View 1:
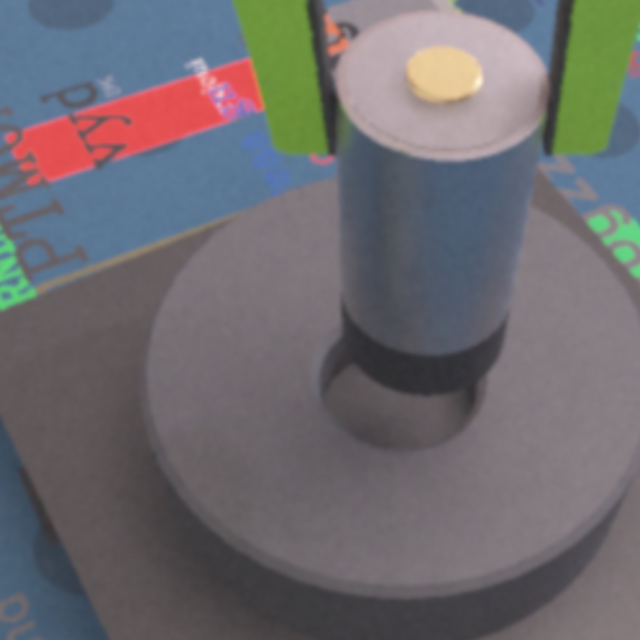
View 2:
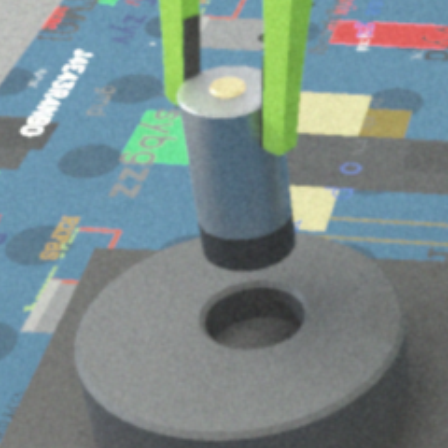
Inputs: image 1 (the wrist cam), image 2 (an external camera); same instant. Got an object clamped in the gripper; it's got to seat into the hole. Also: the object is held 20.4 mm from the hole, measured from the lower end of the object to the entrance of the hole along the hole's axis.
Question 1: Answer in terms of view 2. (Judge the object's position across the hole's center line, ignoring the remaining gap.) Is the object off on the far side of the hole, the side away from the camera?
Yes
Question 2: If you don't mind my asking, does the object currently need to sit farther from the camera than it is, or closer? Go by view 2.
closer
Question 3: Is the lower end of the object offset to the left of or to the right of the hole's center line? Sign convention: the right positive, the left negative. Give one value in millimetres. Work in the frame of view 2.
+1
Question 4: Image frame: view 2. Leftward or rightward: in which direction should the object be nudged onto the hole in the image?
Leftward
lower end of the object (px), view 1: [423, 329]
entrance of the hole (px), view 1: [399, 376]
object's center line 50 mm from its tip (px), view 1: [443, 79]
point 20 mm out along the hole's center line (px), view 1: [402, 306]
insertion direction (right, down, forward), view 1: [-0.06, 0.52, 0.85]
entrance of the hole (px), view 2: [254, 314]
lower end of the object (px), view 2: [249, 244]
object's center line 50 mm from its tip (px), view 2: [228, 89]
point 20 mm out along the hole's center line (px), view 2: [246, 258]
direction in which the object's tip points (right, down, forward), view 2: [-0.01, 0.79, 0.61]
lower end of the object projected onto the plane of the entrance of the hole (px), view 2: [257, 301]
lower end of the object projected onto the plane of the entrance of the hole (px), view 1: [417, 399]
